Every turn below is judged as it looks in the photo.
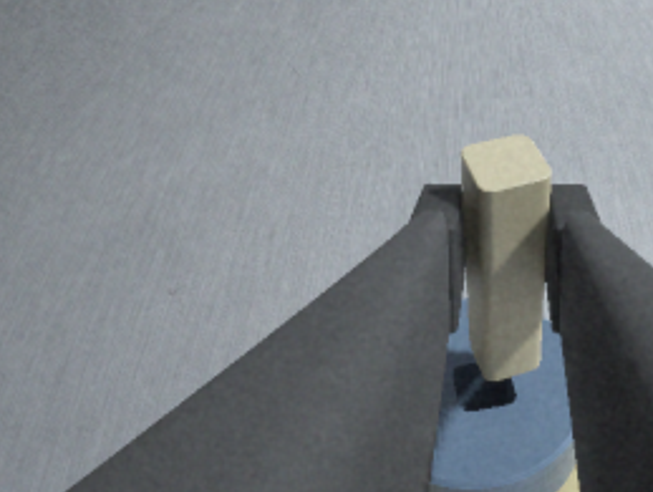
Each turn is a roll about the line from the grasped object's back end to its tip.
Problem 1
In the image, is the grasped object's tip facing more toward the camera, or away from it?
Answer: Away
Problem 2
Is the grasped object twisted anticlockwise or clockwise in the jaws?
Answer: Anticlockwise
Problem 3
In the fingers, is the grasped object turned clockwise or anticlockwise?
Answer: Anticlockwise
